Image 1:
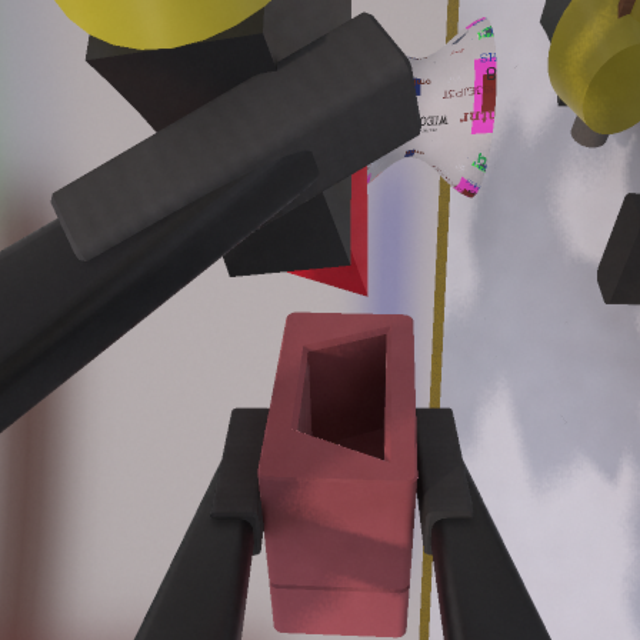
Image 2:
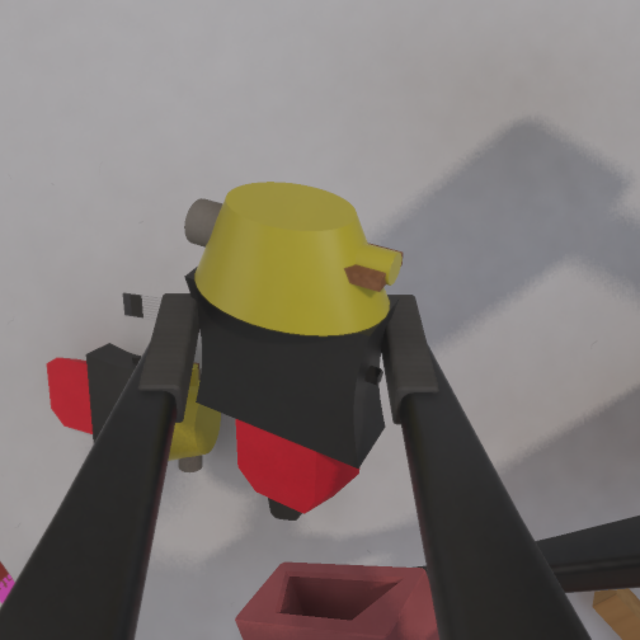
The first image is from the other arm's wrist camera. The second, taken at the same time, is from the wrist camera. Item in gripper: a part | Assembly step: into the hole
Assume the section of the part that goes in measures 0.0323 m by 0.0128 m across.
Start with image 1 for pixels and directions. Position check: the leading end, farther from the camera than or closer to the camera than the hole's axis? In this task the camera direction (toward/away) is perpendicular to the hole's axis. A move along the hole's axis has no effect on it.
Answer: closer
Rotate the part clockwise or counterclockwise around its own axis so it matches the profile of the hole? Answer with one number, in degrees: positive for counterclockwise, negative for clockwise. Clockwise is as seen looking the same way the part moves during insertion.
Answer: 0
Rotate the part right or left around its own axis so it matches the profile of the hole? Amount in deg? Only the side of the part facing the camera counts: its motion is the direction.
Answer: 0°
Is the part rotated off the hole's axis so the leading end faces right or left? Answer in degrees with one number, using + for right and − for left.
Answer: 11
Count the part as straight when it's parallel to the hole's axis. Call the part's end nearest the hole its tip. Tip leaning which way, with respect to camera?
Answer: Away from the camera.
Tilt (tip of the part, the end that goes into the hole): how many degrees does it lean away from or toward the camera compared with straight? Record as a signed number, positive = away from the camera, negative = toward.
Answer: 29°
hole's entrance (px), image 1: [344, 385]
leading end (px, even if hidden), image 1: [336, 235]
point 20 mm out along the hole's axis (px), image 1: [343, 292]
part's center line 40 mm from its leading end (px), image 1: [263, 44]
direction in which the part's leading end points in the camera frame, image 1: [0.20, 0.37, 0.91]
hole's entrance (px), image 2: [327, 594]
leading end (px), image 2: [288, 491]
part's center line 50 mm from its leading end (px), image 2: [289, 332]
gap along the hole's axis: 31.0 mm
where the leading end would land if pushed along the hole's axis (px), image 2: [328, 596]
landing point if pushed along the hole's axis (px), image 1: [339, 389]
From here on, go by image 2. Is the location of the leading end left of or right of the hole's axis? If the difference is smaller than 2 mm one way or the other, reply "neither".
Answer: neither
